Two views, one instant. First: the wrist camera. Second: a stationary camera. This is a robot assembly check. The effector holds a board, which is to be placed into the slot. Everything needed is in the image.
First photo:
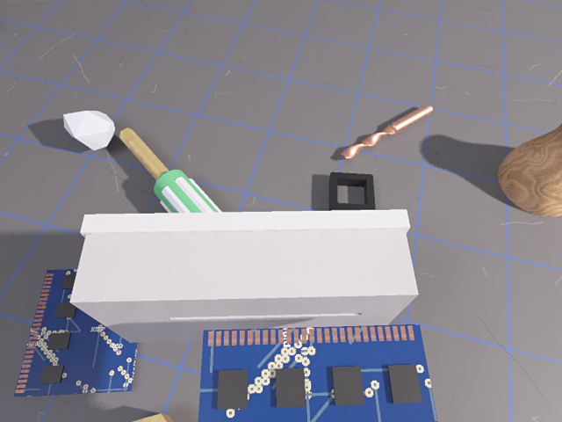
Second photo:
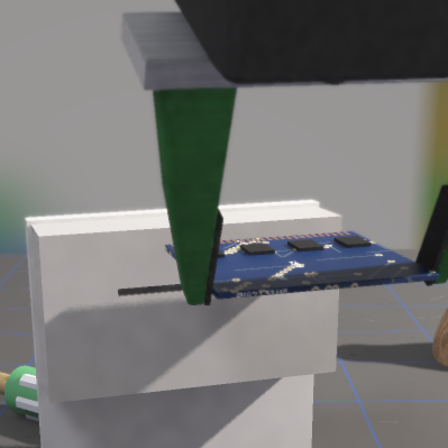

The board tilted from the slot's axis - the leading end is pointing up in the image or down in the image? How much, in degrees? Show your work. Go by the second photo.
Leading end at [260, 240]
30 mm back along its center line: [301, 266]
If it were straight, that would be at [301, 261]
The difference has a component of 4.9 px down in the image
At about 3.84 px/mm, that's 4.9 / 3.84 = 1.3 mm
Its back end leans asin(1.3 / 30) = 2° that way, so its leading end points up in the image
Answer: Up, 2°
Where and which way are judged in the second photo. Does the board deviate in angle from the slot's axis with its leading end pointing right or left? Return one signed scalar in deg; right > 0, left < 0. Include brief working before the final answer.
Leading end at [260, 240]
30 mm back along its center line: [301, 266]
If it were straight, that would be at [301, 261]
The difference has a component of 0.4 px right
At about 3.65 px/mm, that's 0.4 / 3.65 = 0.1 mm
Its back end leans asin(0.1 / 30) = 0° that way
Answer: 0
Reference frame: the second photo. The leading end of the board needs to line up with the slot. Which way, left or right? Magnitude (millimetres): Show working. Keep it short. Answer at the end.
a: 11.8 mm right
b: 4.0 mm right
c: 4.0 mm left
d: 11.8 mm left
Leading end at [260, 240], slot at [213, 285]
Gap along the axis ≈ 6.9 mm
Pushed straight in, it lands at [252, 236]
Its miss has a component of 38.0 px right
Scale that way ≈ 3.23 px/mm
Offset = 38.0 / 3.23 = 11.8 mm
Answer: d
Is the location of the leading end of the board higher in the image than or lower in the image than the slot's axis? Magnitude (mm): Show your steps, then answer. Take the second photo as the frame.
Leading end at [260, 240], slot at [213, 285]
Gap along the axis ≈ 6.9 mm
Pushed straight in, it lands at [252, 236]
Its miss has a component of 47.1 px up in the image
Scale that way ≈ 3.33 px/mm
Offset = 47.1 / 3.33 = 14.1 mm
Answer: Higher, 14.1 mm
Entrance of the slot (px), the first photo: [266, 316]
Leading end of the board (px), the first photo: [312, 327]
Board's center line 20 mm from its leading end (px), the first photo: [317, 412]
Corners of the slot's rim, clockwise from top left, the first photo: [169, 317], [362, 313], [360, 315], [171, 319]
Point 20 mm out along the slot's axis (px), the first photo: [267, 388]
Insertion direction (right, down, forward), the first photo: [-0.03, -0.87, 0.50]
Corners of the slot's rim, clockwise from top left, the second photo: [118, 289], [304, 273], [303, 281], [118, 297]
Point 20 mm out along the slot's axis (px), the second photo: [235, 301]
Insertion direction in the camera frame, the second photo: [-0.25, -0.29, 0.92]
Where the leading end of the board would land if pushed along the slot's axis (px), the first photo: [310, 301]
